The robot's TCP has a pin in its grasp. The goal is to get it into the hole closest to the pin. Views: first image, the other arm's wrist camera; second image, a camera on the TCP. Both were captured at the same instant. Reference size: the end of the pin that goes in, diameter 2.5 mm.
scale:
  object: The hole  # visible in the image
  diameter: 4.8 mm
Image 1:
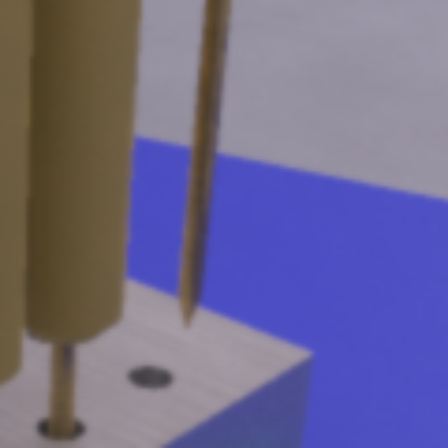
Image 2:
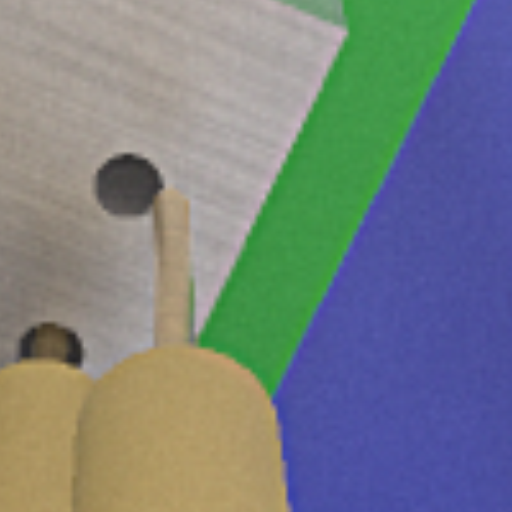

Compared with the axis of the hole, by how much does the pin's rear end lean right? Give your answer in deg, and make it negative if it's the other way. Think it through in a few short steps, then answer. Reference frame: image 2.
Tip at (170, 188)
30 mm back along its center line: (175, 374)
If it were straight, that would be at (168, 376)
The difference has a component of 7.0 px right
At about 17.98 px/mm, that's 7.0 / 17.98 = 0.4 mm
Its rear end leans asin(0.4 / 30) = 1° that way, so its tip points left
=> 1
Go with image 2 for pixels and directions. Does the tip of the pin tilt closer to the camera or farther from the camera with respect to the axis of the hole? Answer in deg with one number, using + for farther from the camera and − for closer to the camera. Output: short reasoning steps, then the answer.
Tip at (170, 188)
30 mm back along its center line: (175, 374)
If it were straight, that would be at (168, 376)
The difference has a component of 2.3 px closer to the camera
At about 16.31 px/mm, that's 2.3 / 16.31 = 0.1 mm
Its rear end leans asin(0.1 / 30) = 0° that way
=> 0
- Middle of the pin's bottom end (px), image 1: (186, 327)
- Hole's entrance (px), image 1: (150, 377)
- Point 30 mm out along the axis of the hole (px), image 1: (170, 96)
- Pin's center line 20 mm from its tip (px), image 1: (204, 140)
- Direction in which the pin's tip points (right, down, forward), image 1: [-0.05, 0.86, 0.50]
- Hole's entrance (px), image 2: (128, 186)
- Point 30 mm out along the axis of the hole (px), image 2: (118, 367)
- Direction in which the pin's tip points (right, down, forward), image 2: [-0.03, -0.41, 0.91]
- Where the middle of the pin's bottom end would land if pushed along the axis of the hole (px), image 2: (170, 160)
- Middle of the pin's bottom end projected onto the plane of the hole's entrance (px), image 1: (183, 374)
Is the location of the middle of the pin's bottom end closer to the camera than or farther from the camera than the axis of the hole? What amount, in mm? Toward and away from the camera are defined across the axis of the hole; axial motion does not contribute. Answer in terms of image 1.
1.2 mm farther
